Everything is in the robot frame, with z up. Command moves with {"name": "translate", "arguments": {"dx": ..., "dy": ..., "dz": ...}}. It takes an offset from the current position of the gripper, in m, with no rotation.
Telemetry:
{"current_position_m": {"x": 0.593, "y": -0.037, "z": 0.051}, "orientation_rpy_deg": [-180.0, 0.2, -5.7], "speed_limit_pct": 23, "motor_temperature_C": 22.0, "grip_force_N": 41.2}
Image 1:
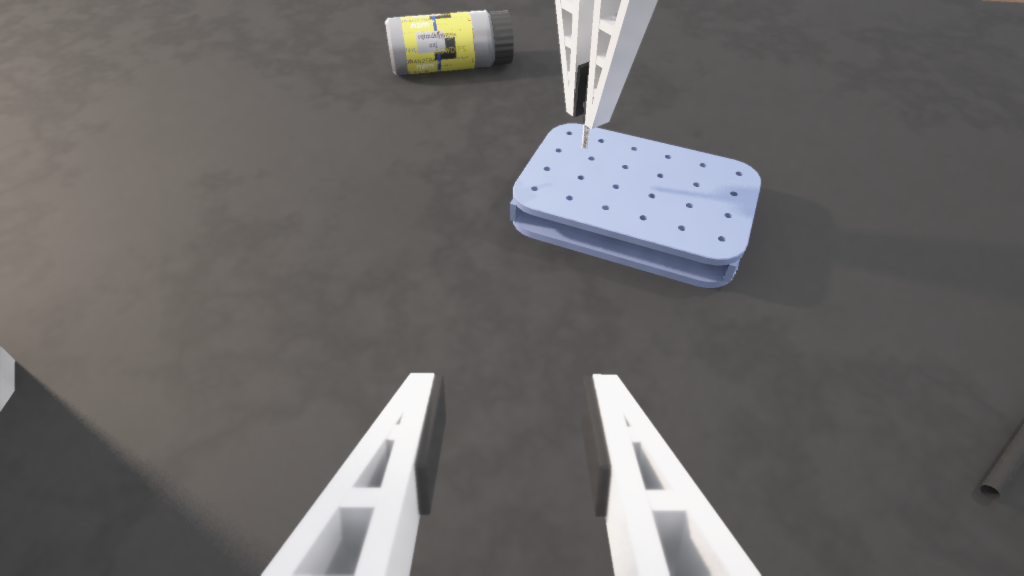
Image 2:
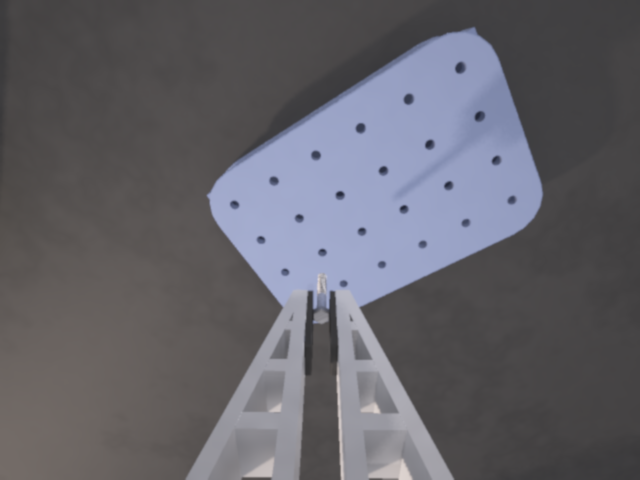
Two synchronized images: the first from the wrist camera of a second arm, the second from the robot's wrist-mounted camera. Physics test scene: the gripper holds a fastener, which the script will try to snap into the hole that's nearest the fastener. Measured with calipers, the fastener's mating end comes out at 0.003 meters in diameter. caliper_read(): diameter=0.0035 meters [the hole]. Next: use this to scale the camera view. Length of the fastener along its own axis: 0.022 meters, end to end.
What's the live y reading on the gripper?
-0.037 m
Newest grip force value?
41.2 N
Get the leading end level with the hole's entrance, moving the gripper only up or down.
{"name": "translate", "arguments": {"dx": 0.000, "dy": 0.000, "dz": -0.017}}
